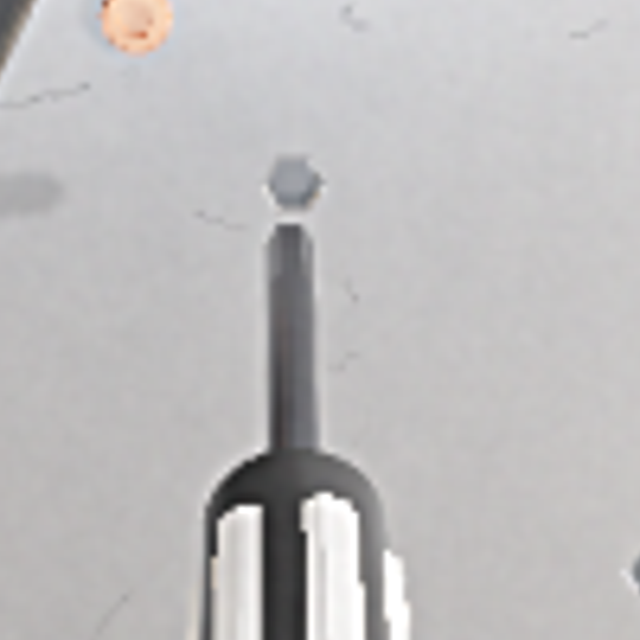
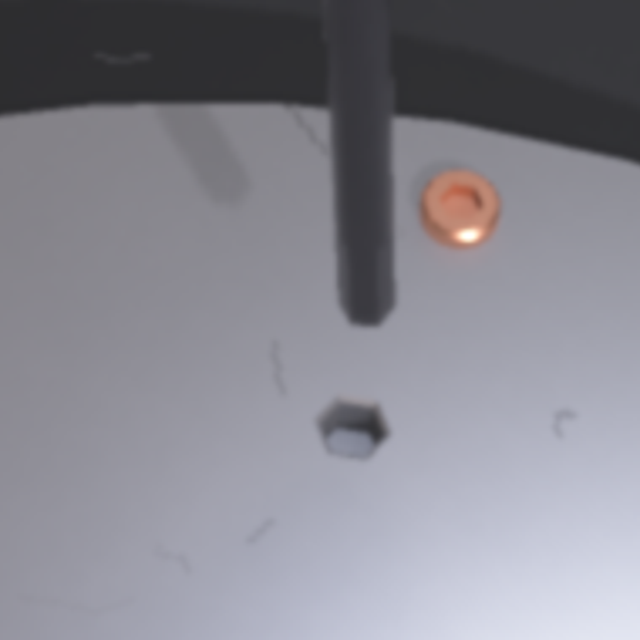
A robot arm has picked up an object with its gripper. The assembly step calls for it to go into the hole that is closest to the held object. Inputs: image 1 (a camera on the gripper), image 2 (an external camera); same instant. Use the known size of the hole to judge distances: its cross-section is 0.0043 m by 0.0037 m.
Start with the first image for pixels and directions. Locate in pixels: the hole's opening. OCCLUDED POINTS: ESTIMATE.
(292, 185)
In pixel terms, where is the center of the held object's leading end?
(290, 241)
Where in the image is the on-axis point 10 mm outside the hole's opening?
(295, 221)
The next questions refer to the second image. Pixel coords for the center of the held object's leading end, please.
(366, 305)
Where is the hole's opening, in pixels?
(352, 427)
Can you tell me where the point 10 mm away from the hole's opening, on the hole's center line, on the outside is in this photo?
(364, 353)
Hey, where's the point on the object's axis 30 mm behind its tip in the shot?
(358, 46)
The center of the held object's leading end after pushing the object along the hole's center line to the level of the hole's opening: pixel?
(349, 419)
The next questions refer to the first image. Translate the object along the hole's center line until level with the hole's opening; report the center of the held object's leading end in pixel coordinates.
(285, 185)
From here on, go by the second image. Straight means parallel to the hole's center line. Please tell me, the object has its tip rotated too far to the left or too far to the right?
Too far to the right.
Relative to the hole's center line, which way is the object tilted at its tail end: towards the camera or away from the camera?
towards
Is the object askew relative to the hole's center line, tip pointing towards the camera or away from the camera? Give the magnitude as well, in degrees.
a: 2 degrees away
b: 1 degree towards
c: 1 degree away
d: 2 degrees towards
a
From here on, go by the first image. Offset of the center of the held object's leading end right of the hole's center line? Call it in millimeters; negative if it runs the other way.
-0.6
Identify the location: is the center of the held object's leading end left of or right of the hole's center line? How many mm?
left, 0.6 mm
